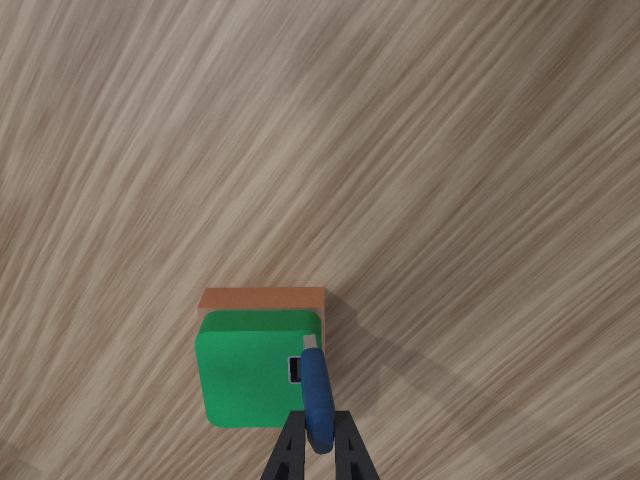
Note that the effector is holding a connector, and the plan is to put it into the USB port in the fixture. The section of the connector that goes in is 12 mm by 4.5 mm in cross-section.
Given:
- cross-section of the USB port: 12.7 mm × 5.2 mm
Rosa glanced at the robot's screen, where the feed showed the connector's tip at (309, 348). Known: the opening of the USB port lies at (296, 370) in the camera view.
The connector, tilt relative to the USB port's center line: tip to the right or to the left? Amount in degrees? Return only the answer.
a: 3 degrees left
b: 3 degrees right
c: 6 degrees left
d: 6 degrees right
c

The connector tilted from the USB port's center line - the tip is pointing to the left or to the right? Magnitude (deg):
left, 6 degrees

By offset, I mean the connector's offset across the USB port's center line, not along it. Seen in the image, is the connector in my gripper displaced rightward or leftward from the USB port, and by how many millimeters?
Rightward, 4.4 mm

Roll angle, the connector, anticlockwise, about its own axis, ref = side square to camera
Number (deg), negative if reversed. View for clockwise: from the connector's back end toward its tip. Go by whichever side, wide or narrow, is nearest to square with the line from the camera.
-7

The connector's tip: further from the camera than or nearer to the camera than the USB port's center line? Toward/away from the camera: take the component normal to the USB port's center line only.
nearer

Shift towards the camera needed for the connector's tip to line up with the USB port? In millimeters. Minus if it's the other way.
-14.9

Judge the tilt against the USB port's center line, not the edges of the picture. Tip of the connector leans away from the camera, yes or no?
Yes

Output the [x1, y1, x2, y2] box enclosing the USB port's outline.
[289, 357, 303, 382]

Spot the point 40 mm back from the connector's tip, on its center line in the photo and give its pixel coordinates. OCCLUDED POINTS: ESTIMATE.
(322, 430)

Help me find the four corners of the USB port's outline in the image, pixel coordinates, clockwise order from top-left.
(289, 357), (302, 357), (303, 382), (290, 382)

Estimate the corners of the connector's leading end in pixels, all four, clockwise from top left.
(302, 334), (315, 334), (315, 361), (303, 362)

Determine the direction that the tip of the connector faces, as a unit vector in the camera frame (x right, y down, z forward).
[-0.11, -0.36, 0.93]

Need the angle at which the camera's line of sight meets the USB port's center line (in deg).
43 degrees

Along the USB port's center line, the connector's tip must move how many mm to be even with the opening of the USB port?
4.4 mm

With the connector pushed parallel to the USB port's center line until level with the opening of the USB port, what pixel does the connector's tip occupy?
(309, 340)

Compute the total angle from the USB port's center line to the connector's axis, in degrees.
8 degrees
